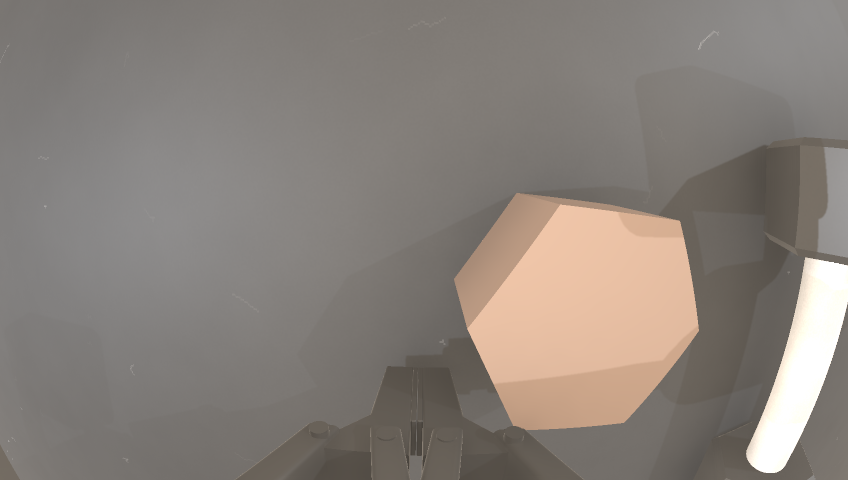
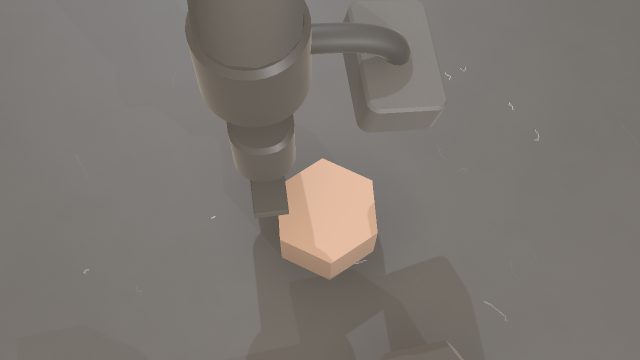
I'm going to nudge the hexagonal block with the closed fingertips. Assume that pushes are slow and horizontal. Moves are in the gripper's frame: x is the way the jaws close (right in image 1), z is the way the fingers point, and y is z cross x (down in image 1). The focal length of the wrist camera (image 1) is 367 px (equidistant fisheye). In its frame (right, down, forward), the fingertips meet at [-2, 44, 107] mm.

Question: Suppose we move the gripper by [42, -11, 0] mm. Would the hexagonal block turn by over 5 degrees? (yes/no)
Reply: yes

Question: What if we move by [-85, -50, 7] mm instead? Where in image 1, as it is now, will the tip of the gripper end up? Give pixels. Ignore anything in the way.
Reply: [171, 216]
